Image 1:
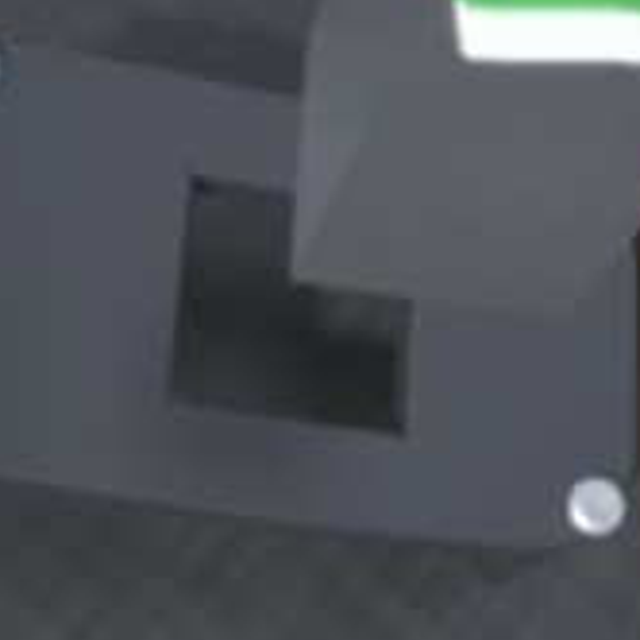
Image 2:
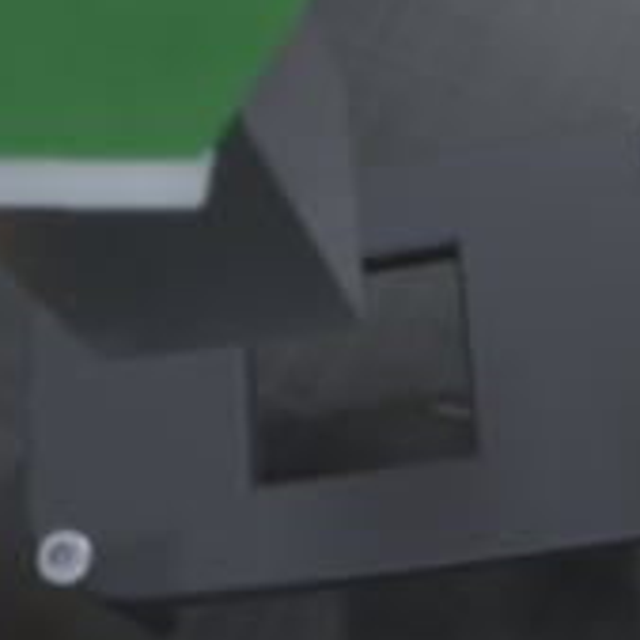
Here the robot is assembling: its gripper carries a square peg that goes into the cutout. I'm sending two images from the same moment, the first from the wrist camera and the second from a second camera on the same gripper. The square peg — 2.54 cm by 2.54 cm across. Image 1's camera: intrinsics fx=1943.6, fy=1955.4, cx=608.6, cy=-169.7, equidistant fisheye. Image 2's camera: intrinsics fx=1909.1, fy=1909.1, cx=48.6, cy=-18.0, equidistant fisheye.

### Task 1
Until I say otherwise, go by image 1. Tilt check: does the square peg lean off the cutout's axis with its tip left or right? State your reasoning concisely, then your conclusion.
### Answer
Tip at x=431, y=179
20 mm back along its center line: x=491, y=75
If it were straight, that would be at x=507, y=90
The difference has a component of 15.9 px left
At about 11.4 px/mm, that's 15.9 / 11.4 = 1.4 mm
Its back end leans asin(1.4 / 20) = 4° that way, so its tip points right
=> Right

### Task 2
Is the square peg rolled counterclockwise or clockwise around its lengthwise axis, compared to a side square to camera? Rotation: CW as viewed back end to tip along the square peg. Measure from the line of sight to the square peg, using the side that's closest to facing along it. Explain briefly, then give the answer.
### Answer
Across its tip, its midline runs from x=309, y=160 to x=550, y=196
Square to the camera, that would run from x=324, y=115 to x=539, y=241
So it's rolled about 25° counterclockwise
=> Counterclockwise

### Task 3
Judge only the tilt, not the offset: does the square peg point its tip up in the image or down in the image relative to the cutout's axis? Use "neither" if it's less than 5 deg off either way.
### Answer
neither

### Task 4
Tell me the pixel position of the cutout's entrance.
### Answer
x=300, y=301

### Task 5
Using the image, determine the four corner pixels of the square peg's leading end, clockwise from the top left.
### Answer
x=317, y=51, x=550, y=90, x=550, y=309, x=302, y=275

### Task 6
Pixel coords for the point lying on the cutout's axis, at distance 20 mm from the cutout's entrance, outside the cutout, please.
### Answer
x=351, y=239

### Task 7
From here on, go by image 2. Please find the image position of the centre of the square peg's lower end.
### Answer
x=228, y=225

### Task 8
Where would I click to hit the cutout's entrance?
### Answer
x=352, y=362

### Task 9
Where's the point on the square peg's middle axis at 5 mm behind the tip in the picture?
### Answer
x=215, y=207

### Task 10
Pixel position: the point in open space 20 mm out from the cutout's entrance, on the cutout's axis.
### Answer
x=304, y=301

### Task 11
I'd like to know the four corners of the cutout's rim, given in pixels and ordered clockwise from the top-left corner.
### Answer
x=239, y=276, x=453, y=239, x=472, y=454, x=247, y=486

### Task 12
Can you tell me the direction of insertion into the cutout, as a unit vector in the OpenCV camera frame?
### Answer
[0.39, 0.49, 0.78]

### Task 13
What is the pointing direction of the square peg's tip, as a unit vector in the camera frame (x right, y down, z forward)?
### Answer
[0.32, 0.46, 0.83]

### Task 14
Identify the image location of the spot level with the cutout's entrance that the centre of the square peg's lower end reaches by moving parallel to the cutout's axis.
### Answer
x=334, y=357

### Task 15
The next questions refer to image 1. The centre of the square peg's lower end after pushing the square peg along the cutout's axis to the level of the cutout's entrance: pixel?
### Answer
x=317, y=312

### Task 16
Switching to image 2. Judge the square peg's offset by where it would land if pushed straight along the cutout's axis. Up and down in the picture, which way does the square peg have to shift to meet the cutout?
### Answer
Down

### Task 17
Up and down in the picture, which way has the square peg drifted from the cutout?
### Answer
Up
